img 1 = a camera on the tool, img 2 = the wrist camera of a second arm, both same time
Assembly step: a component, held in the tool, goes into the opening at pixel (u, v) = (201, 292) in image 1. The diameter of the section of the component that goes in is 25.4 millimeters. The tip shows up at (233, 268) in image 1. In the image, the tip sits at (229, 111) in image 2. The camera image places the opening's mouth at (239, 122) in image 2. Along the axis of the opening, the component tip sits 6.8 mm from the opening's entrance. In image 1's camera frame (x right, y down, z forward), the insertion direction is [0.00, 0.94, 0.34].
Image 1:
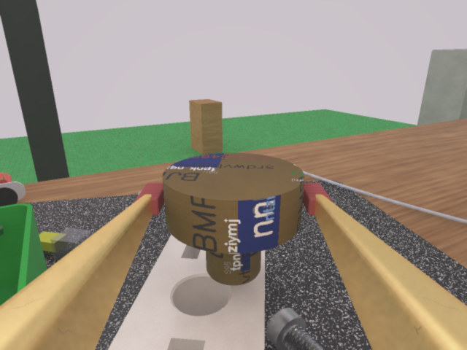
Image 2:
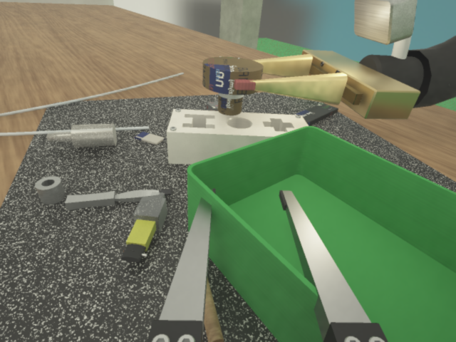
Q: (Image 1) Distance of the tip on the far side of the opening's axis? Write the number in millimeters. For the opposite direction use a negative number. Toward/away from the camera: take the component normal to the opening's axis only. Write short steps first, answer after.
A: Image 1: tip at (233, 268), opening at (201, 292)
Image 2: tip at (229, 111), opening at (239, 122)
Let g be the gap along the axis, d the offset away from image 1's camera, and s the offset to the right in image 1
s ≈ 14.9 mm
In image 1 it looks 9.5 mm out along the axis: 0.77 g + 0.64 d - 0.04 s = 9.5
In image 2 it looks -11.6 mm across the axis (right is positive): -0.96 d - 0.28 s = -11.6
Solving: g = 6.7 mm, d = 7.7 mm
So: 7.7
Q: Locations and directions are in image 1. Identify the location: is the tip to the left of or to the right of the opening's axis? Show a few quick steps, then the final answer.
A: Tip at (233, 268), opening at (201, 292)
Gap along the axis ≈ 6.8 mm
Pushed straight in, it lands at (233, 280)
Its miss has a component of 32.4 px to the right
Scale that way ≈ 2.17 px/mm
Offset = 32.4 / 2.17 = 14.9 mm
So: Right
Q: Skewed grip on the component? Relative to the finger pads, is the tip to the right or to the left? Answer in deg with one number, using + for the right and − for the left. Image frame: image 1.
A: 0
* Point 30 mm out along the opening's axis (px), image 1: (198, 234)
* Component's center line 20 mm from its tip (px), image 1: (233, 230)
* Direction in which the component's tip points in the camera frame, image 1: [0.00, 0.94, 0.34]
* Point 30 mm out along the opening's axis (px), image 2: (242, 94)
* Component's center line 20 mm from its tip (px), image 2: (230, 92)
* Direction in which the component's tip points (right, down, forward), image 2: [-0.07, 0.82, 0.57]
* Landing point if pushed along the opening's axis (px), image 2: (228, 117)
